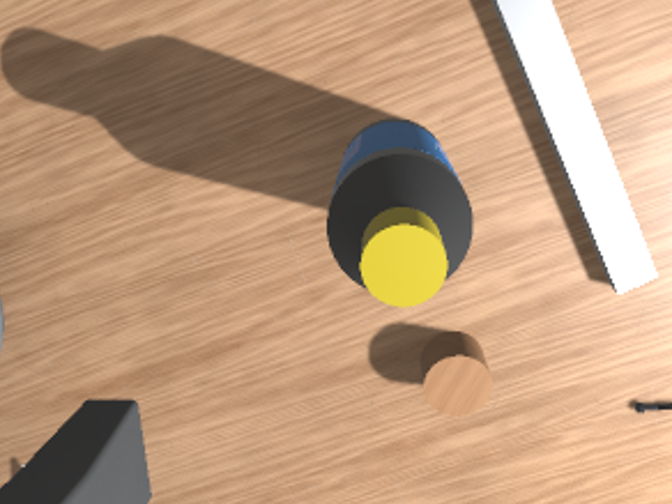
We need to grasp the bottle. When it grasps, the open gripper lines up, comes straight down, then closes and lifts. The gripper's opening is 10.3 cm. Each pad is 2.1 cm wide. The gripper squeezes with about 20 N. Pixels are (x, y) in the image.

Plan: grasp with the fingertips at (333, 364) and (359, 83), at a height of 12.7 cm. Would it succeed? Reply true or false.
false
